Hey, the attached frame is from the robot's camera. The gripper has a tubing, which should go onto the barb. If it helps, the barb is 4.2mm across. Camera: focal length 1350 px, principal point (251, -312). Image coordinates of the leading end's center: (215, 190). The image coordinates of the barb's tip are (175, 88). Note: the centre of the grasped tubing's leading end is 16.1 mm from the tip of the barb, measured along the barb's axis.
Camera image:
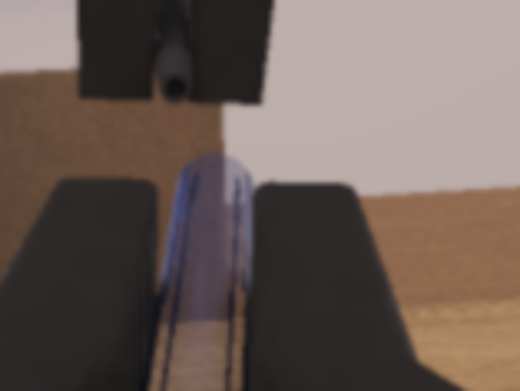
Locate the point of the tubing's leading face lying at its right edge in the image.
(254, 187)

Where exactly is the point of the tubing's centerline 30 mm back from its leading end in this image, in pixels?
(196, 377)

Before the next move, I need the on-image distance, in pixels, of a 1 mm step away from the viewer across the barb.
9.8

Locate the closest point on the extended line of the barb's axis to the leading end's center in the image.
(179, 149)

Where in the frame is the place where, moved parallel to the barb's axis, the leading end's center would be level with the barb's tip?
(207, 124)

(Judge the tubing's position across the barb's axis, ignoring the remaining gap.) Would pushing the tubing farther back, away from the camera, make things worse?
Yes

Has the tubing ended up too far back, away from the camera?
Yes

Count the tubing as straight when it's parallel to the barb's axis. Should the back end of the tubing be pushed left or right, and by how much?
Right, 5.3°
